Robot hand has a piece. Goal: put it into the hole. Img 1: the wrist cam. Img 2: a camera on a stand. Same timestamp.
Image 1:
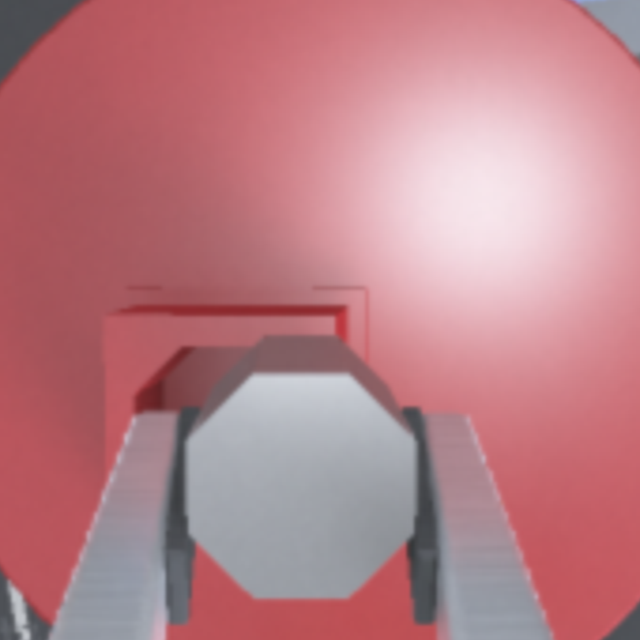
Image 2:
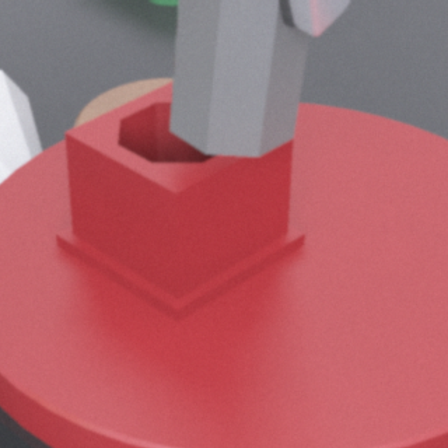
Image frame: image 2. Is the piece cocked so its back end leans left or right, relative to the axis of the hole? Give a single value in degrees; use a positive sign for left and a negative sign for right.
-4
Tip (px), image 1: (301, 421)
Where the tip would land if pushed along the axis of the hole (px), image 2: (230, 148)
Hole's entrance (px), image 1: (218, 431)
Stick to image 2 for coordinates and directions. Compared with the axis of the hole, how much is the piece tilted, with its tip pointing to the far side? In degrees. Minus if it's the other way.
4
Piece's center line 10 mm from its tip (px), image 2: (238, 62)
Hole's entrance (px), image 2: (178, 131)
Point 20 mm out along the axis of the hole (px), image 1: (188, 458)
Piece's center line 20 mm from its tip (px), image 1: (301, 446)
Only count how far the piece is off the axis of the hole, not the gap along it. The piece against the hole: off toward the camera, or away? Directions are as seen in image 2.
toward the camera
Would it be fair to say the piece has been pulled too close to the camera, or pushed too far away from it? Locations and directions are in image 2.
pulled
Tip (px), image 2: (231, 120)
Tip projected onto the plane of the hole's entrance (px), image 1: (305, 415)
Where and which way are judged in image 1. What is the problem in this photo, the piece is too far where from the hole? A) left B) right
B
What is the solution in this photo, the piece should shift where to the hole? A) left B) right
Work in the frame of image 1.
A
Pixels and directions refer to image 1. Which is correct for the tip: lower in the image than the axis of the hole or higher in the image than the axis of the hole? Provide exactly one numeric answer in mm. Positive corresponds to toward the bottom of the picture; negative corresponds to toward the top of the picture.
-1.9
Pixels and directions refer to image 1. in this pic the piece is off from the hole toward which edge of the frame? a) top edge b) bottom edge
a
